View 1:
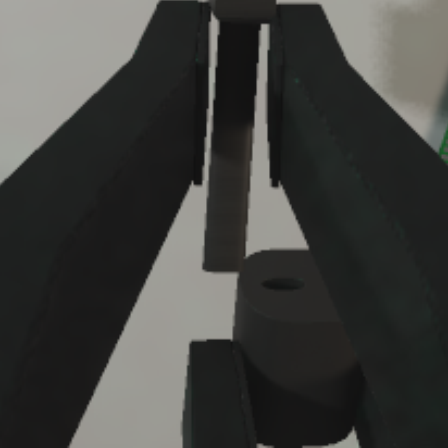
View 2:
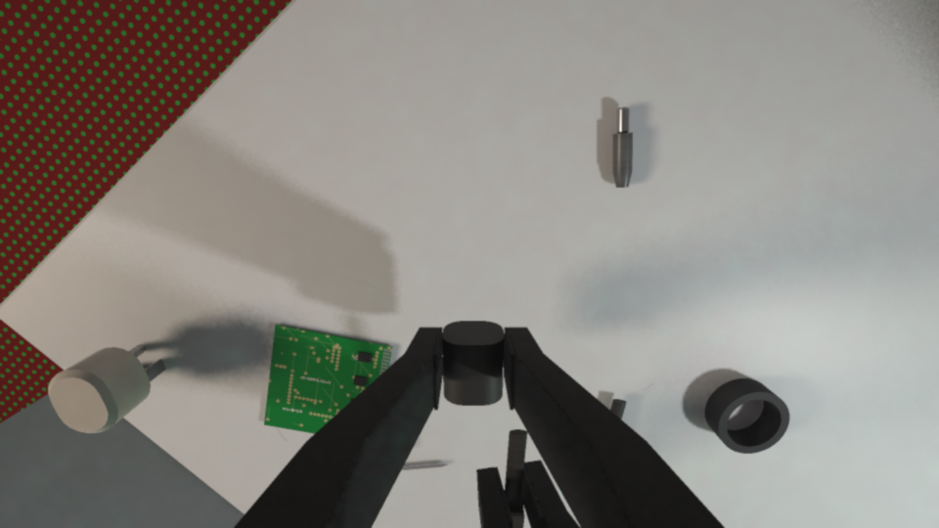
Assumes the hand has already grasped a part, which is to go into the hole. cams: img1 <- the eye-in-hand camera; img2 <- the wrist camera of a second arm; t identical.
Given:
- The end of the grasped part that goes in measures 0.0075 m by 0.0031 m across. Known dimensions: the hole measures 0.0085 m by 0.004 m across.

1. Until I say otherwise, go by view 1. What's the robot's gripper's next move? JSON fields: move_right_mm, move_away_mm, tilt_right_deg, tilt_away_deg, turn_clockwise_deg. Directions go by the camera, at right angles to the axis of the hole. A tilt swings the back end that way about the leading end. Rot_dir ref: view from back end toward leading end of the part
{"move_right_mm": 11.3, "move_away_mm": 15.1, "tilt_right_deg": 1, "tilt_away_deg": -11, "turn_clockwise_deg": -1}

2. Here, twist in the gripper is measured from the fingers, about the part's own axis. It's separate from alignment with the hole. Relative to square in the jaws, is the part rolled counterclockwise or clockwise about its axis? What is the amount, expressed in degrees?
Counterclockwise, 8°

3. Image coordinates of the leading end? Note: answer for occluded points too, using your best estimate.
[223, 269]

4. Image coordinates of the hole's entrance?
[283, 283]

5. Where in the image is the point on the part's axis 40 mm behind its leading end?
[238, 44]

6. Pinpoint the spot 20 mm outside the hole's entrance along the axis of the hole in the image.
[292, 188]

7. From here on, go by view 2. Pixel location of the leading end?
[518, 432]

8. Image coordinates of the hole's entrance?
[482, 390]

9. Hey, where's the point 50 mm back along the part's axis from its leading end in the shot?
[511, 511]

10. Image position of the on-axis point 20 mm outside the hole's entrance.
[481, 430]

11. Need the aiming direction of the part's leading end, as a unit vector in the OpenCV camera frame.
[0.02, -0.89, -0.45]

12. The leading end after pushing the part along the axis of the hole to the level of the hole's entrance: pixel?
[519, 407]

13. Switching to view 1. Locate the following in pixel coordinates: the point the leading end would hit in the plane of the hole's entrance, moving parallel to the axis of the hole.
[218, 327]

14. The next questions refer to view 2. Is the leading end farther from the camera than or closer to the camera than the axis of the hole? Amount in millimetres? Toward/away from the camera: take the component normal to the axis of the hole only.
Closer, 11.2 mm

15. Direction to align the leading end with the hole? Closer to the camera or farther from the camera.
Farther

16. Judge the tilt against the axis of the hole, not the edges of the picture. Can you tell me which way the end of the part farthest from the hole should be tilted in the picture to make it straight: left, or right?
Right

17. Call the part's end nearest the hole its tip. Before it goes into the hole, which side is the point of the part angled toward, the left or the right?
It's angled toward the right.
